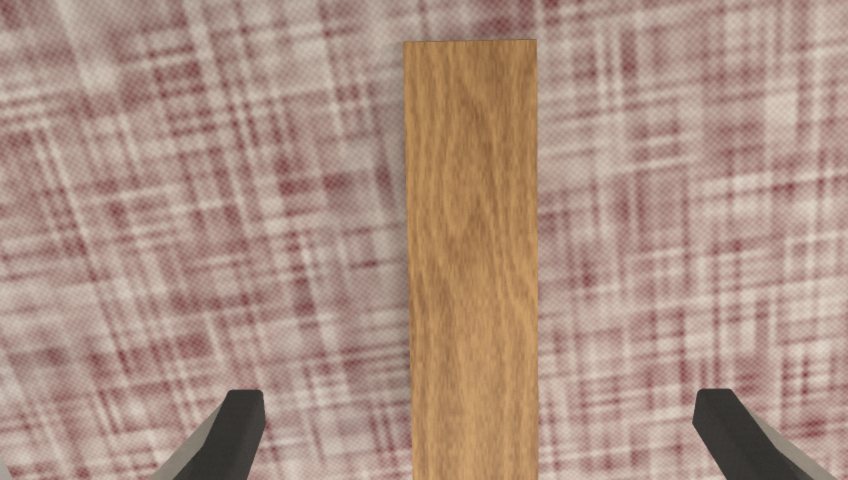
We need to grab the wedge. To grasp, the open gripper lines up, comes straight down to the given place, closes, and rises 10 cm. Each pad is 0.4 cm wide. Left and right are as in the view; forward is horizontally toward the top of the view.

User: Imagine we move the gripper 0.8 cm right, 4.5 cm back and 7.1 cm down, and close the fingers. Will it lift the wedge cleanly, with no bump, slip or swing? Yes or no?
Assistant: Yes

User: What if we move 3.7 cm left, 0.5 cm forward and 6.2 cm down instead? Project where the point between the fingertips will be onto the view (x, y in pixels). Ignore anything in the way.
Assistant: [308, 243]
